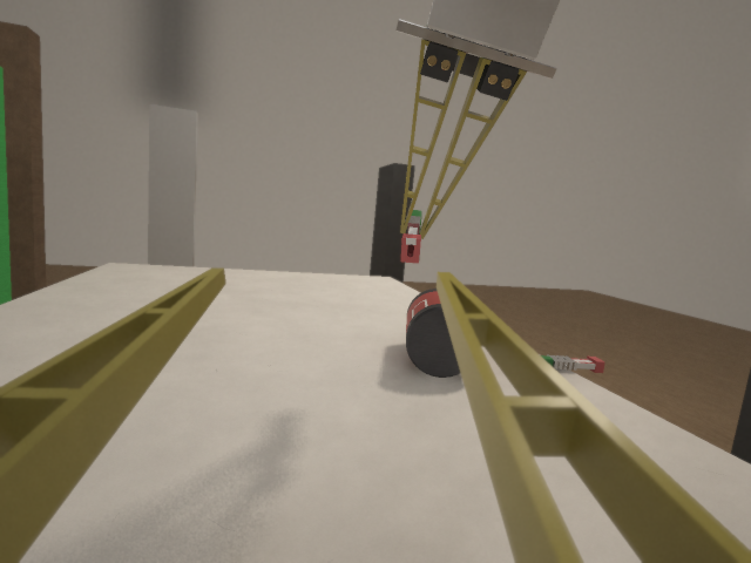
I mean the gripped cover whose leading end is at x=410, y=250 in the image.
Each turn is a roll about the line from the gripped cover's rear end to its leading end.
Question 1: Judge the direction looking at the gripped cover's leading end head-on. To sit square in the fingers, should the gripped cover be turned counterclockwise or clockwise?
clockwise

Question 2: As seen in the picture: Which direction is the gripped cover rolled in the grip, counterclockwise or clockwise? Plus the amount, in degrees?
counterclockwise, 13°

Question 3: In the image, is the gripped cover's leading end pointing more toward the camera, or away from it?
toward

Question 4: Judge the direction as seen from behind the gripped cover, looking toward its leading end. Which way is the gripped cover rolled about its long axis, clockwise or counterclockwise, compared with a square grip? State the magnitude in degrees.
clockwise, 13°
